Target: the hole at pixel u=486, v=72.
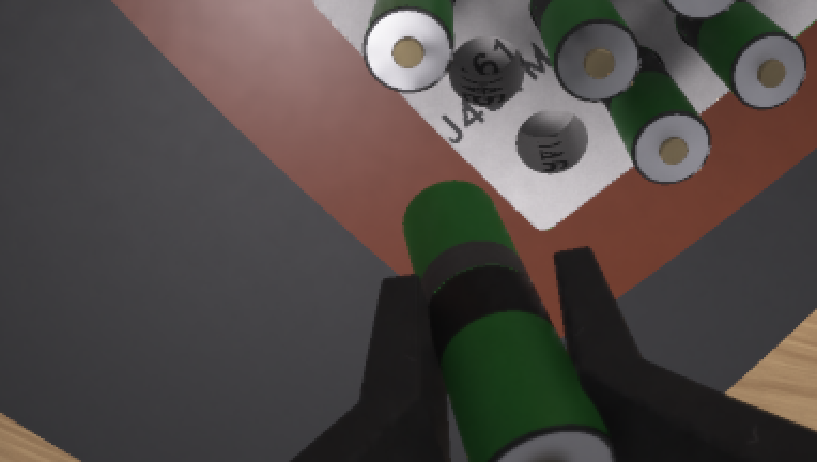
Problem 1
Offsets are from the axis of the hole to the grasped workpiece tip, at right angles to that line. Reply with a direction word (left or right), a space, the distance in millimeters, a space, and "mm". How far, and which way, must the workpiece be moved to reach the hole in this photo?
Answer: right 8.3 mm

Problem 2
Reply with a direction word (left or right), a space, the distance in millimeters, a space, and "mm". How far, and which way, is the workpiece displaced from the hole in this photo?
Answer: left 8.3 mm

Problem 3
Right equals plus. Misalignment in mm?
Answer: -8.3 mm

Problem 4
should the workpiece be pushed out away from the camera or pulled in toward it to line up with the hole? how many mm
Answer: pulled in toward the camera, 5.3 mm

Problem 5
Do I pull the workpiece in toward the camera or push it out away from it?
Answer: Pull it in toward the camera, 5.3 mm.

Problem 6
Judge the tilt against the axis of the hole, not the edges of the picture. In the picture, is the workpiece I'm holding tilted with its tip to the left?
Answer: Yes
